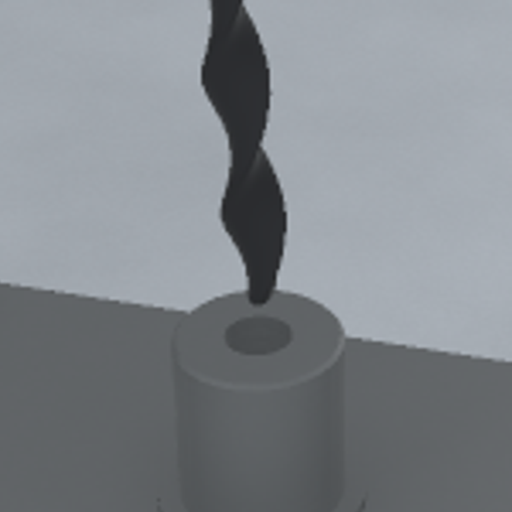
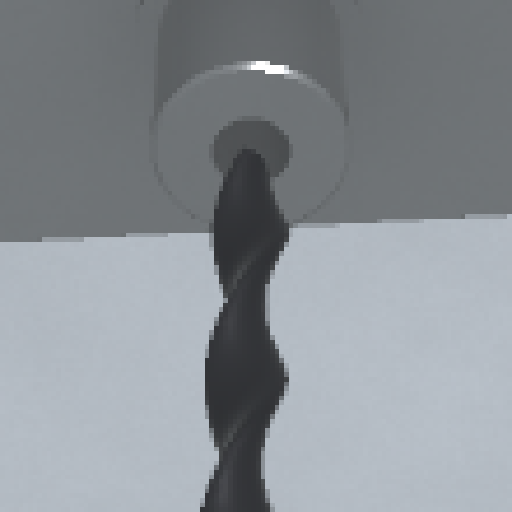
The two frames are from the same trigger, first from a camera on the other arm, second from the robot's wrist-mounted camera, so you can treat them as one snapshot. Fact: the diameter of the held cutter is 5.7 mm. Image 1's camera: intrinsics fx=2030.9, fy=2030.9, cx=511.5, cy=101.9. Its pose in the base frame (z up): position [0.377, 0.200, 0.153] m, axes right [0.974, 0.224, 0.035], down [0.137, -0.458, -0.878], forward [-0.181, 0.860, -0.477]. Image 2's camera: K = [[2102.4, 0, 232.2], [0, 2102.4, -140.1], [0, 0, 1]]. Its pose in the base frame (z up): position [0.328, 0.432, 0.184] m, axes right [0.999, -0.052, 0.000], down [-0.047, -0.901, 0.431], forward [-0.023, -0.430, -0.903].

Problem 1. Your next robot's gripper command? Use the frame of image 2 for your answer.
Swing the held cutter's back end 7° toward the viewer, pivoting on its leading end. Move the held cutter 1.0 mm away from the viewer. Then slide it straight in.
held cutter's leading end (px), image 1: (262, 285)
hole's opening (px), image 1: (258, 335)
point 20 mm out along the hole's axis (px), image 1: (252, 142)
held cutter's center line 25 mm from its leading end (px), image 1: (232, 51)
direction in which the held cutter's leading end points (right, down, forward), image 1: [0.03, 0.82, 0.57]
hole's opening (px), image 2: (251, 151)
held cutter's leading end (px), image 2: (253, 176)
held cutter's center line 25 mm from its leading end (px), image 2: (244, 432)
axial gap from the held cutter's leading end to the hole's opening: 4.8 mm
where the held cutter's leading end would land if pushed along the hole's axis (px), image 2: (252, 141)
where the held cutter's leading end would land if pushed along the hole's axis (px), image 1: (263, 329)
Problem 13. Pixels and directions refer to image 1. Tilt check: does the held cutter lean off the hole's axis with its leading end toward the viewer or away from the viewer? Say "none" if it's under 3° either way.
away
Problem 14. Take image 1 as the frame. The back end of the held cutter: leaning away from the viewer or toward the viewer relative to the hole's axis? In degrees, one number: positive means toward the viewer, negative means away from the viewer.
6
